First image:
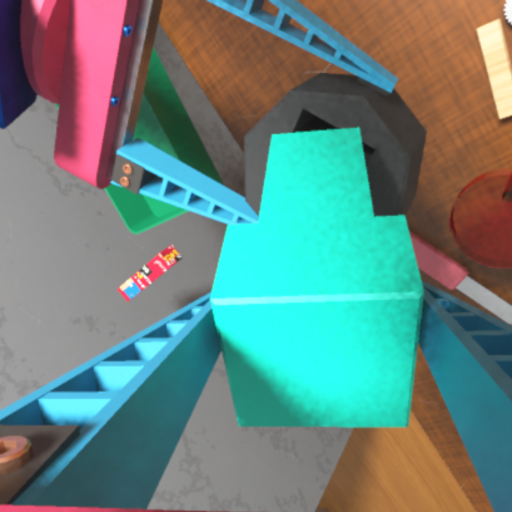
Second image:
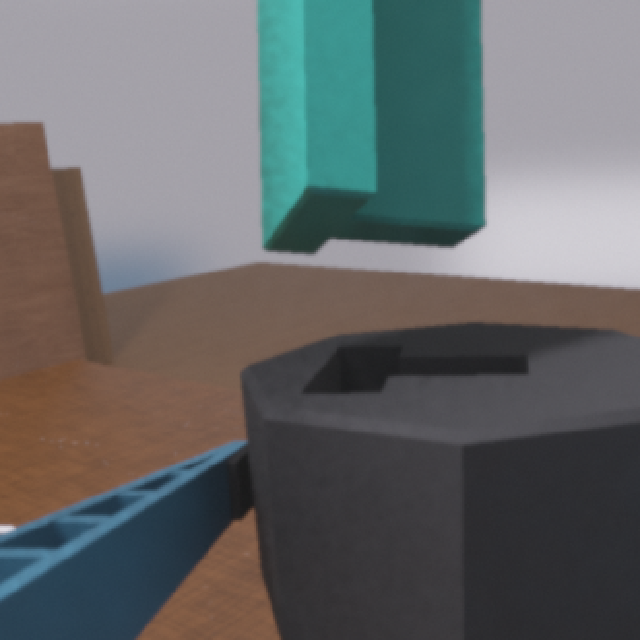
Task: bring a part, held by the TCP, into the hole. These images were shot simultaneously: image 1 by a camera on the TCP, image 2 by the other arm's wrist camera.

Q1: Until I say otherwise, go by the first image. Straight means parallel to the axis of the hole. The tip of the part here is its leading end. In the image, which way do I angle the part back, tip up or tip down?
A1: Tip down
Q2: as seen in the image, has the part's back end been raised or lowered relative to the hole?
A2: it's been lowered.
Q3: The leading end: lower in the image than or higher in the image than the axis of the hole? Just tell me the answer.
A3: higher
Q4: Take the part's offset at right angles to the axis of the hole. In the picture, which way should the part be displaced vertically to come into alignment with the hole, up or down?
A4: Down
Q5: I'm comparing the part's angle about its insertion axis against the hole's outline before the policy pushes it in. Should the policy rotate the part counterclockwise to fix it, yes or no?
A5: No.
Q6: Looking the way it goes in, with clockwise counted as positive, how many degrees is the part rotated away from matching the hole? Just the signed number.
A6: -27.2
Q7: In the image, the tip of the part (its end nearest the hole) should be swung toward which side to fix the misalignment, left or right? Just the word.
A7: right
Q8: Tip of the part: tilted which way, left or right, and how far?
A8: 19.2° to the left
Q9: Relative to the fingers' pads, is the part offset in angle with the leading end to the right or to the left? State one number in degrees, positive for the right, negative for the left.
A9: 0.0
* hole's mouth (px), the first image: (320, 164)
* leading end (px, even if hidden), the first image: (316, 170)
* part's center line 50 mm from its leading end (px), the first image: (317, 239)
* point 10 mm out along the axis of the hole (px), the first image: (313, 171)
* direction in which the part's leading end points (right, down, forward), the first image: [0.10, -0.64, 0.76]
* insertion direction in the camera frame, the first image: [0.42, -0.51, 0.75]
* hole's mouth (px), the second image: (423, 366)
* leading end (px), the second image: (379, 233)
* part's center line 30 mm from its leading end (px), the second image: (375, 52)
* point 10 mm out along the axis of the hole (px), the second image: (421, 306)
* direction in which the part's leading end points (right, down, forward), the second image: [0.02, 1.00, -0.01]
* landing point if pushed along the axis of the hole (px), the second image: (384, 363)
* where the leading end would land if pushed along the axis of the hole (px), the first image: (333, 153)
